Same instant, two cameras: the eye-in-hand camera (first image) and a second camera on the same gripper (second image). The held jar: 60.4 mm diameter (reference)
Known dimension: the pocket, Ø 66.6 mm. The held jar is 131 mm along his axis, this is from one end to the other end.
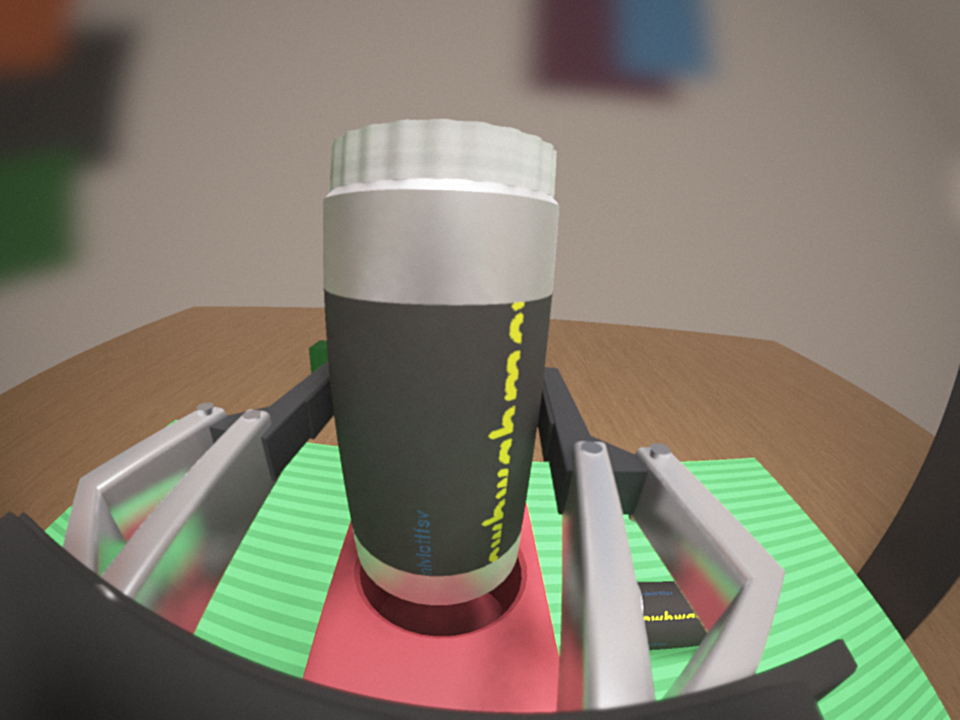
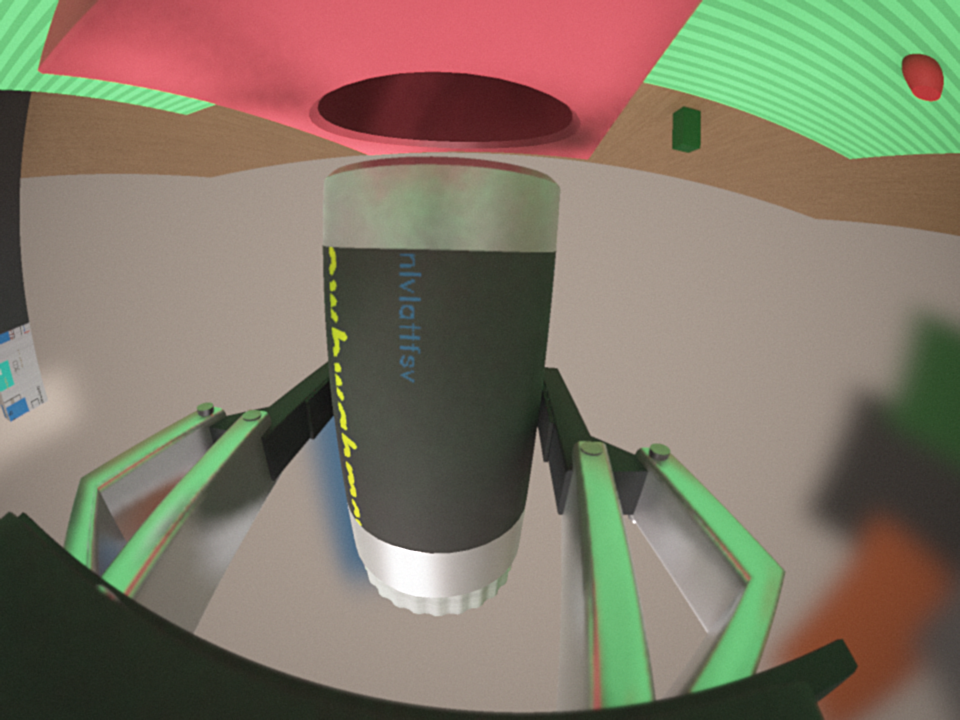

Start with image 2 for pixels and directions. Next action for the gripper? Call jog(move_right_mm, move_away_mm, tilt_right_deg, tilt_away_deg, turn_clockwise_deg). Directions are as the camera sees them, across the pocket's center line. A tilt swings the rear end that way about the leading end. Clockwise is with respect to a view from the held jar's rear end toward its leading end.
jog(-0.4, 1.9, 0, 0, 0)
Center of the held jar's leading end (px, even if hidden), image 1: (437, 543)
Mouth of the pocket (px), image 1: (440, 565)
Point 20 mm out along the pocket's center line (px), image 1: (440, 532)
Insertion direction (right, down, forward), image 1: [-0.05, 0.94, 0.33]
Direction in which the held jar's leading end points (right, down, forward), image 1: [-0.05, 0.94, 0.33]
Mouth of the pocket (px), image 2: (444, 121)
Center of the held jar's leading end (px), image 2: (442, 176)
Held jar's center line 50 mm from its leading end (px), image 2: (436, 358)
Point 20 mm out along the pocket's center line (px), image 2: (440, 193)
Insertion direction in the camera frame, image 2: [0.05, -0.94, -0.33]
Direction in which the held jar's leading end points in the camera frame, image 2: [0.05, -0.94, -0.33]
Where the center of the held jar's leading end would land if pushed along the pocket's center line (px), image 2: (446, 120)
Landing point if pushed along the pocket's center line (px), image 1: (438, 568)
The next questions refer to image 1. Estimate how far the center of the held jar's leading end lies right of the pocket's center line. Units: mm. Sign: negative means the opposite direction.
-0.9
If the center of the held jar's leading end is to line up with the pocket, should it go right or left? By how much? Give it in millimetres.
Right, 0.9 mm
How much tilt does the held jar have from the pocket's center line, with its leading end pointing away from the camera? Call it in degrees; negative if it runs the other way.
0
